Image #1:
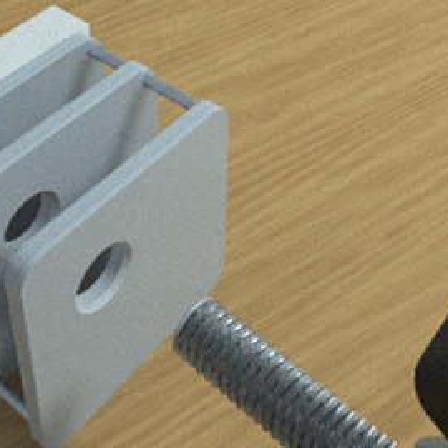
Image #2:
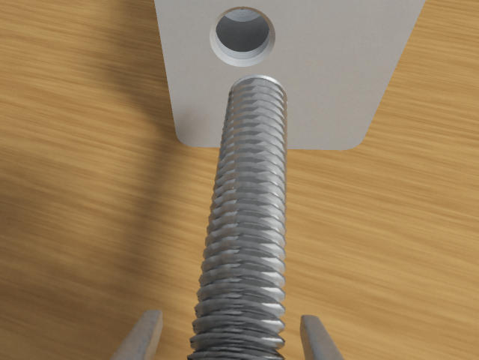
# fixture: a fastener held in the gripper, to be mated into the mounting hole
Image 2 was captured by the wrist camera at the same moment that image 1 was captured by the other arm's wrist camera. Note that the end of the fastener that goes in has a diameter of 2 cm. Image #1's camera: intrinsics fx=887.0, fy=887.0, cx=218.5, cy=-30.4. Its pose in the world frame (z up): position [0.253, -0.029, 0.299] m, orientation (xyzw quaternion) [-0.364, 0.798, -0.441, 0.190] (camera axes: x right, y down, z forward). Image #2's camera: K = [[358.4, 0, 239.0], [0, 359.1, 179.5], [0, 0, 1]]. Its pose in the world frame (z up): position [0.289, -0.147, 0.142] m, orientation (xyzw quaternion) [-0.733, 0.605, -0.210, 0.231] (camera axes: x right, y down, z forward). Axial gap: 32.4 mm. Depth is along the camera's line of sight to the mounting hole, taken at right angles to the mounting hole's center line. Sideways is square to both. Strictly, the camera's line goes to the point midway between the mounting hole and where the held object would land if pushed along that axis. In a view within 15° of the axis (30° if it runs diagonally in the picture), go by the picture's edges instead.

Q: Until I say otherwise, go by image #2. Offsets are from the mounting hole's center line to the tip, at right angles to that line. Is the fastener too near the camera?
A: No

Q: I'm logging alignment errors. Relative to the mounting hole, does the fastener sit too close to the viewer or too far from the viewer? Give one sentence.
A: It sits too far from the viewer.

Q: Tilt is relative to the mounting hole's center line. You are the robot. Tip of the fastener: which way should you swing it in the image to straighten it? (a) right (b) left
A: b

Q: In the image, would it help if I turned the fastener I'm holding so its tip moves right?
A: No

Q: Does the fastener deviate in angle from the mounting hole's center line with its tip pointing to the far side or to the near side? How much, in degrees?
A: far side, 1°

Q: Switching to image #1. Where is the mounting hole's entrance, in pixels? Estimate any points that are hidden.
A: [104, 277]

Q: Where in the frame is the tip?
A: [193, 323]

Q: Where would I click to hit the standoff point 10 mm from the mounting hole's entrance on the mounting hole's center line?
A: [127, 294]

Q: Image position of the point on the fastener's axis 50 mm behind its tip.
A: [324, 433]

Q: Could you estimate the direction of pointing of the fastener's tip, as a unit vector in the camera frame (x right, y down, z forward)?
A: [-0.73, -0.37, 0.57]

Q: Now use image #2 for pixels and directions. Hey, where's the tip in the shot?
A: [257, 97]

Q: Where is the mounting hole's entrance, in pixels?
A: [242, 38]

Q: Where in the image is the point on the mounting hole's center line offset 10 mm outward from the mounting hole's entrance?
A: [242, 54]

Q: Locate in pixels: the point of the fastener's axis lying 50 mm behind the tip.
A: [246, 228]

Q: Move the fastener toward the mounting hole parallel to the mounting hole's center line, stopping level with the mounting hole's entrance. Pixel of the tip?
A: [255, 41]

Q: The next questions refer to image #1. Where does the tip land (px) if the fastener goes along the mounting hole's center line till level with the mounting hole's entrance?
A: [116, 268]

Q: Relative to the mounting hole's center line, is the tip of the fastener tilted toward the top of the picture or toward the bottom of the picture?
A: up

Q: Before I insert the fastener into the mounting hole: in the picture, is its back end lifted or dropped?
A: Dropped
